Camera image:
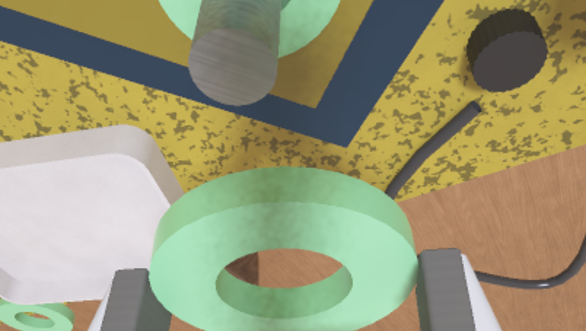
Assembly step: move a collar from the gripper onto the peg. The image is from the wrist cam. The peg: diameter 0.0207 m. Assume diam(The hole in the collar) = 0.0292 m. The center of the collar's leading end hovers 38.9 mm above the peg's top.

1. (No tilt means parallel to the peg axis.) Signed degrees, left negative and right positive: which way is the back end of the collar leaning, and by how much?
+3°

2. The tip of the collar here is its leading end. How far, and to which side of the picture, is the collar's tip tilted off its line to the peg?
3° to the left

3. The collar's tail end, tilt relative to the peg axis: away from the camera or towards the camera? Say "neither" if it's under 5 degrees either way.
neither
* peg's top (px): (232, 69)
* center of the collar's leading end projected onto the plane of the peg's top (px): (288, 133)
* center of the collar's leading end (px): (283, 255)

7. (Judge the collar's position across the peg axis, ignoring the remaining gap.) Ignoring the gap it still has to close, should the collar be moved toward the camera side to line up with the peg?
Yes

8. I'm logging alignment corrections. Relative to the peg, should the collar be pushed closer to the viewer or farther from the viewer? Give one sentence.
It should be pushed closer to the viewer.
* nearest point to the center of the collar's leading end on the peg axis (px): (214, 197)
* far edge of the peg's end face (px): (232, 105)
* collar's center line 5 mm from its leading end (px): (283, 274)
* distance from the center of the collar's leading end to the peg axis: 23.2 mm
